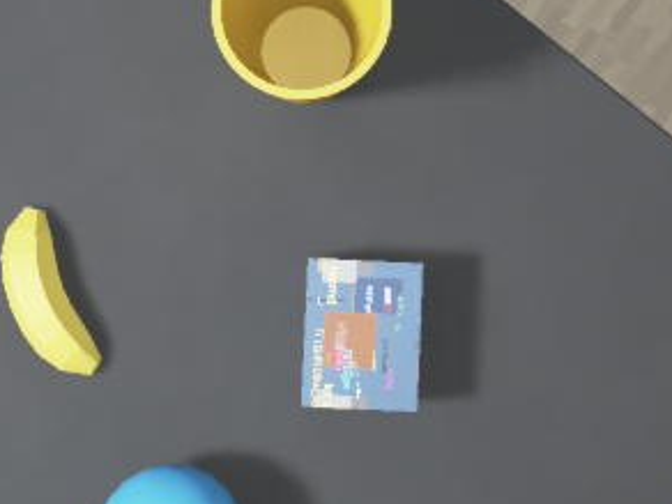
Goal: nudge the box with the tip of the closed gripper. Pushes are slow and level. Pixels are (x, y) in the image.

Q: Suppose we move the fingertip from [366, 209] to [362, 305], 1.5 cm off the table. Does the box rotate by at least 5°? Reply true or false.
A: false
